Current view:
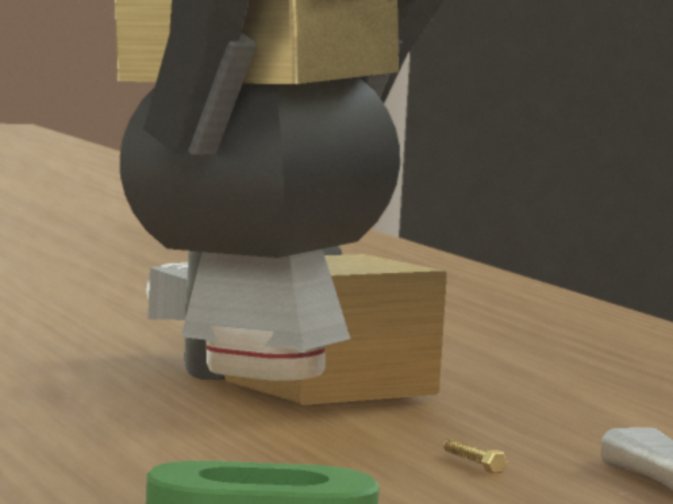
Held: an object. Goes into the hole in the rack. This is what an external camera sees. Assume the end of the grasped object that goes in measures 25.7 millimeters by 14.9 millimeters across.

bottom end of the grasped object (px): [265, 371]
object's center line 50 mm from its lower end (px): [258, 115]
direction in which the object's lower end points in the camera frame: [0.04, 0.97, 0.23]

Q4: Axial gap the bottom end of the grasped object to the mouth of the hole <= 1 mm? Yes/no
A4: no
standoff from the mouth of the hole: 20 mm
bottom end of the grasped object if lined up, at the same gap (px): [268, 375]
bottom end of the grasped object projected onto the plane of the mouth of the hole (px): [260, 470]

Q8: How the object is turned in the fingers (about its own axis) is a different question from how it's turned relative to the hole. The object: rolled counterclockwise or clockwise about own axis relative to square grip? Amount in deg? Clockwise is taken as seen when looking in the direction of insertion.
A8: counterclockwise, 3.6°

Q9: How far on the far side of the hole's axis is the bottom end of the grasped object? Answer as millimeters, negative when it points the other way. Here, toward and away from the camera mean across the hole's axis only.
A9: 5

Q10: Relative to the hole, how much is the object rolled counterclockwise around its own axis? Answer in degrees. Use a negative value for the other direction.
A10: -41.1

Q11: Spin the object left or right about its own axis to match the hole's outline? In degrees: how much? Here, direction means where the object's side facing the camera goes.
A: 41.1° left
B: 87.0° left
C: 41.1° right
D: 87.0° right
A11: C

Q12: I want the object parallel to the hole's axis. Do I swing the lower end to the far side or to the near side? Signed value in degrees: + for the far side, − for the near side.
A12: -1.0

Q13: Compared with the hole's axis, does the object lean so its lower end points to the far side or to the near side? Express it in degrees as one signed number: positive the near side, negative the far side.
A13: -1.0

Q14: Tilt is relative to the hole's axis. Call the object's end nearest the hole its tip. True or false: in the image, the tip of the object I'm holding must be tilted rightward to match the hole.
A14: False

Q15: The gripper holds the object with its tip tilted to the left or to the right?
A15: The tip is tilted to the right.
